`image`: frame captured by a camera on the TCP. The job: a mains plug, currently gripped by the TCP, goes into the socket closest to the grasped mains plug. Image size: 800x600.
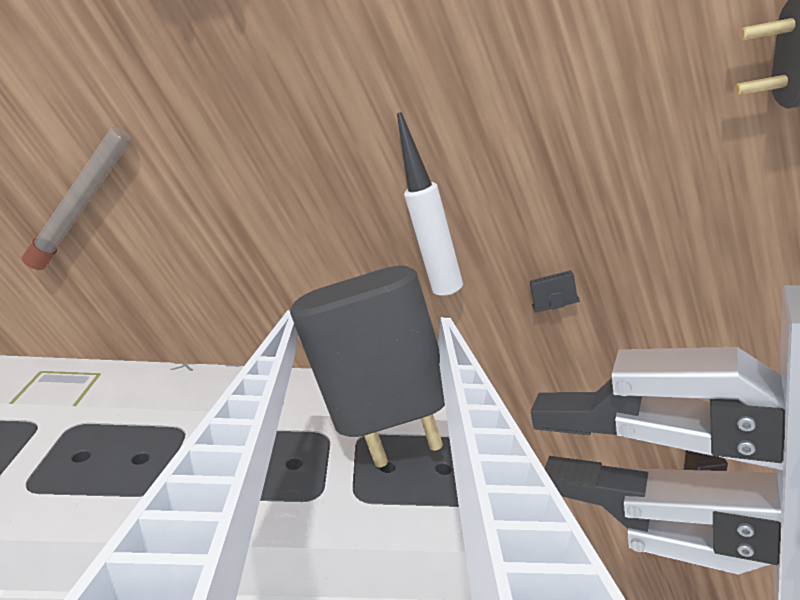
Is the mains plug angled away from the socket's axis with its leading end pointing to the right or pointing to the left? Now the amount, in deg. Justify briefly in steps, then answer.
Leading end at (409, 455)
50 mm back along its center line: (363, 322)
If it were straight, that would be at (422, 324)
The difference has a component of 59.0 px to the left
At about 3.37 px/mm, that's 59.0 / 3.37 = 17.5 mm
Its rear end leans asin(17.5 / 50) = 20° that way, so its leading end points to the right
Answer: 20° right

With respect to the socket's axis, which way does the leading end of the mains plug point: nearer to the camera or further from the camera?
nearer

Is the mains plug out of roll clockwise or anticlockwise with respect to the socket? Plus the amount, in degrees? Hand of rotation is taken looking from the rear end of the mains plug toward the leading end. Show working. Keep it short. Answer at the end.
Across its leading end, its midline runs from (375, 465) to (442, 445)
Matched to the socket, that would run from (375, 464) to (443, 447)
So it's rolled about 5° anticlockwise
Answer: 5° anticlockwise

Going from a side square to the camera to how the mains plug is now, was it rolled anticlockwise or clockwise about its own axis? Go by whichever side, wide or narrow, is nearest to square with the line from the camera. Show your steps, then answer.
Across its leading end, its midline runs from (375, 465) to (442, 445)
Square to the camera, that would run from (376, 467) to (442, 443)
So it's rolled about 5° clockwise
Answer: clockwise

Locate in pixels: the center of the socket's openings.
(415, 467)

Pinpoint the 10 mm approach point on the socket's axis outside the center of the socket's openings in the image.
(417, 444)

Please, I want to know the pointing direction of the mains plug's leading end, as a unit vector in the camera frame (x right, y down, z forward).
[0.28, 0.90, 0.34]

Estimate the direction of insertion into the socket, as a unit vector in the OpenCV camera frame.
[-0.07, 0.89, 0.45]

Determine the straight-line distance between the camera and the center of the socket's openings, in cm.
19.9 cm

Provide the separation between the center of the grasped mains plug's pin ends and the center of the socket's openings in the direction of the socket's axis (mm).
5.1

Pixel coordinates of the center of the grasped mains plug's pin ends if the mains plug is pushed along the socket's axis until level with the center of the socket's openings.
(408, 467)
